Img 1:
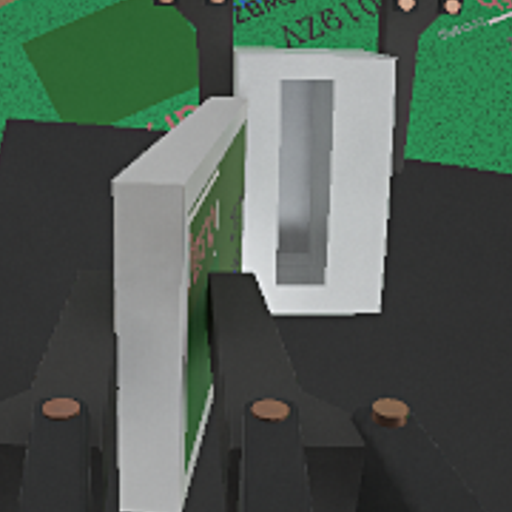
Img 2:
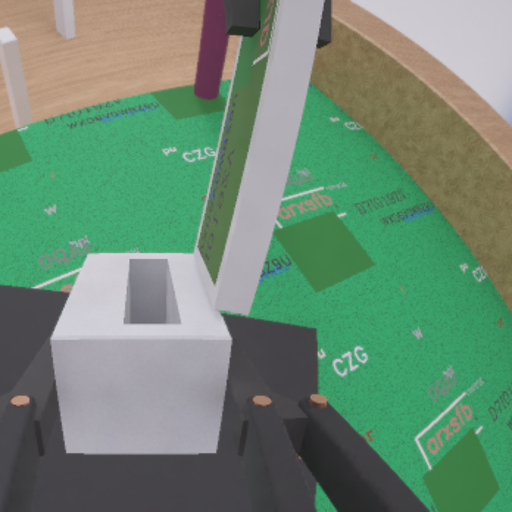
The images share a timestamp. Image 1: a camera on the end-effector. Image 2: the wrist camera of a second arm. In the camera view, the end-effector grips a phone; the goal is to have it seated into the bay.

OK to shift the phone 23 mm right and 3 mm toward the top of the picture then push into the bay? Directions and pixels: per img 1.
No. Tilt the phone's rear end 10.0° right, pivoting on its tip. Then make that move, and push it straight in.
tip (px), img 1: (227, 194)
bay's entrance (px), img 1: (304, 185)
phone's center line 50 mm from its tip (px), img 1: (205, 242)
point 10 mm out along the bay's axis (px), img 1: (310, 193)
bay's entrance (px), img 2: (150, 284)
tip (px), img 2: (215, 279)
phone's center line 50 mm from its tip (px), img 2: (249, 140)
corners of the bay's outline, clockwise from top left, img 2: (129, 258), (167, 258), (181, 324), (123, 324)
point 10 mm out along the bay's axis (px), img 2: (150, 256)
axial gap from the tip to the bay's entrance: 1 mm
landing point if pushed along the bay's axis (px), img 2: (215, 282)
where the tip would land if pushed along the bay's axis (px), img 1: (227, 193)
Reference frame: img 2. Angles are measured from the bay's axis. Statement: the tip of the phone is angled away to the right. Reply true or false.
false
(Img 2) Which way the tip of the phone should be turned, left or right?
It should be turned to the right.
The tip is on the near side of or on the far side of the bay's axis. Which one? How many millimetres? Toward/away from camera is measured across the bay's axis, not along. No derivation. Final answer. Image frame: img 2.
far side, 5 mm
